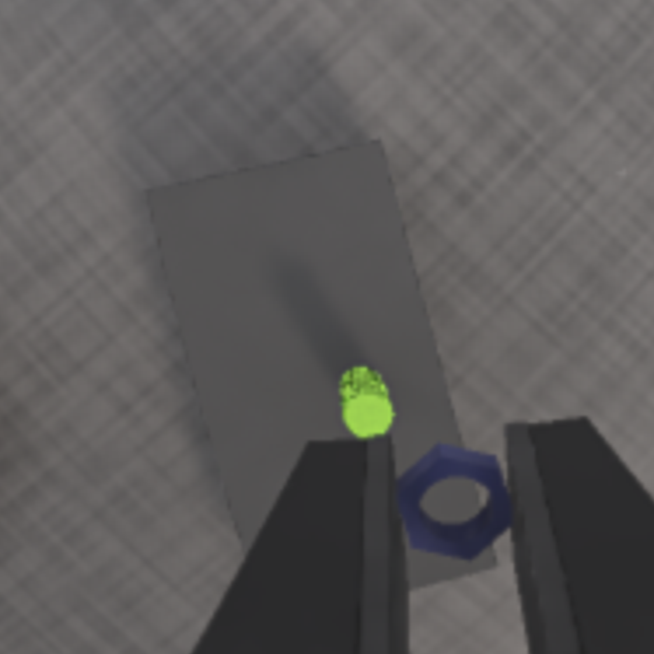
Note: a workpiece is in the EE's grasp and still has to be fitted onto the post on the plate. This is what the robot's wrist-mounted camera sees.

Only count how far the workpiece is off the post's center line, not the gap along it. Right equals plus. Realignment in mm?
-6.3 mm

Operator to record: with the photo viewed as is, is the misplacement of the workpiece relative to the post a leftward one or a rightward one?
Rightward

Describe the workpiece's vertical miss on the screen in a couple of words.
Too far down

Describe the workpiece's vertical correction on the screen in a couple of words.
Move it up

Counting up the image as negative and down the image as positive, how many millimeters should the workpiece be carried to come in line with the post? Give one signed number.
-1.0 mm
